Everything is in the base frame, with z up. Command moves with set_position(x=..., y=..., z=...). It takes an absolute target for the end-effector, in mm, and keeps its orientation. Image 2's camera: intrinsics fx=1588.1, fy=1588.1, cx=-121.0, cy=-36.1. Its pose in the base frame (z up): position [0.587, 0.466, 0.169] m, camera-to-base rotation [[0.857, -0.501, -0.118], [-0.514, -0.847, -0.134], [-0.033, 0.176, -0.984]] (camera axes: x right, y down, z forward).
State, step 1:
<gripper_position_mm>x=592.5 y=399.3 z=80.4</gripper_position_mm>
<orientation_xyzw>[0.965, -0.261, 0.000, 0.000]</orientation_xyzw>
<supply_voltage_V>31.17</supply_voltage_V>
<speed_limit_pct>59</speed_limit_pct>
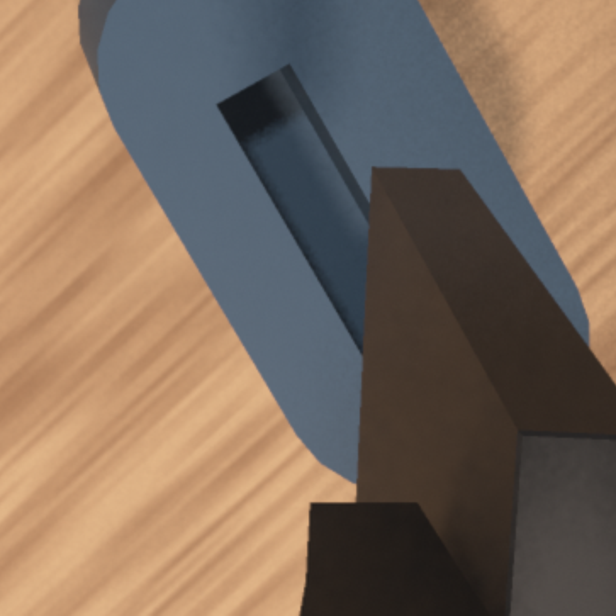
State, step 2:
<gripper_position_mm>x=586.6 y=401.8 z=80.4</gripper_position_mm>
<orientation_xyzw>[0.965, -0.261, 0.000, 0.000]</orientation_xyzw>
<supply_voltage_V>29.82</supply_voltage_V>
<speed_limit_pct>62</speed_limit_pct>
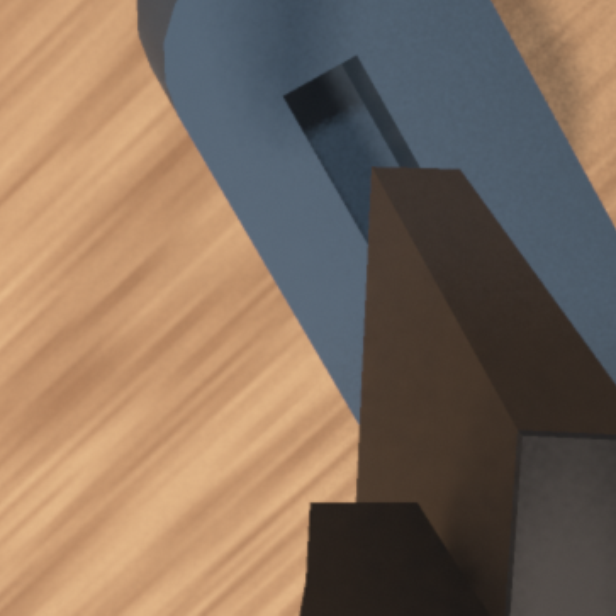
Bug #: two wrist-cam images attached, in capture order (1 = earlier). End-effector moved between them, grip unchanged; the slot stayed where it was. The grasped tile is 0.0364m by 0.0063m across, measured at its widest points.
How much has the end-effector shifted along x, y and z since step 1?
x=-5.9 y=2.5 z=0.0
